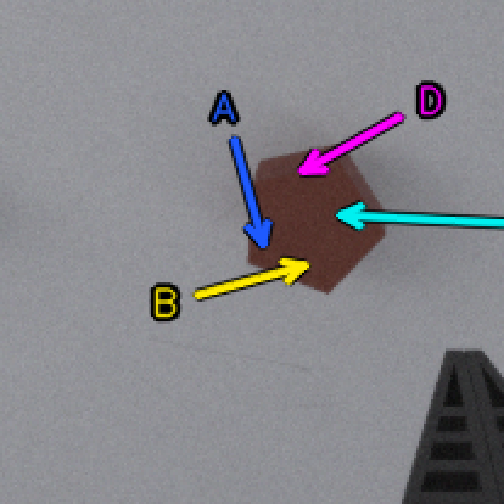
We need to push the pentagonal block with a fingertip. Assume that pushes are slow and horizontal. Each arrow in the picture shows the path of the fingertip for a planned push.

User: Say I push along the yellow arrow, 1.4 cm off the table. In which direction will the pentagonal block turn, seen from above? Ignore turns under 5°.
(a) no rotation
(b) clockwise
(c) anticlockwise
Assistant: c
